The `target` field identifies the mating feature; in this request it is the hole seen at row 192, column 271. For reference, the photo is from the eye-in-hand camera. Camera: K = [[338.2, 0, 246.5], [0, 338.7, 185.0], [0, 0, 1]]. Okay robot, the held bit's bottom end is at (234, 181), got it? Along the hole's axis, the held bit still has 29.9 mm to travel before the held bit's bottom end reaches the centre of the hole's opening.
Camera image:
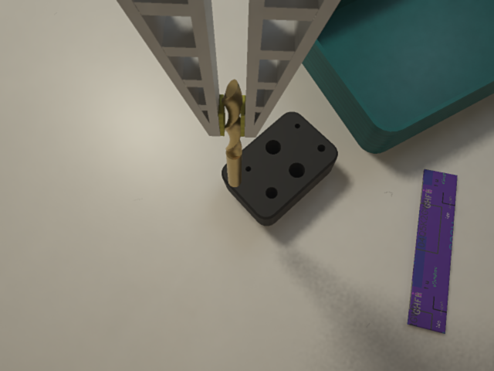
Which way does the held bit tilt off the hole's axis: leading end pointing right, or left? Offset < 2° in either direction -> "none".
Left
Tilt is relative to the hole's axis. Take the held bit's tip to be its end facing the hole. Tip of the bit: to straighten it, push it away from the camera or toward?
Away
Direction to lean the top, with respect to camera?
Toward the camera.
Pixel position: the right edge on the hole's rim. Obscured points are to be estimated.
(277, 191)
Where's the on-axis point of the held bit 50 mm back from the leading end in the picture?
(233, 132)
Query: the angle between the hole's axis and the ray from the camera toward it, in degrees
16°
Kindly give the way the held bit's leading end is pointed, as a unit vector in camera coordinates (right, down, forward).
[-0.02, 0.34, 0.94]
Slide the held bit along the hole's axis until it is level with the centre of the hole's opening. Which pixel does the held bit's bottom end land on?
(240, 197)
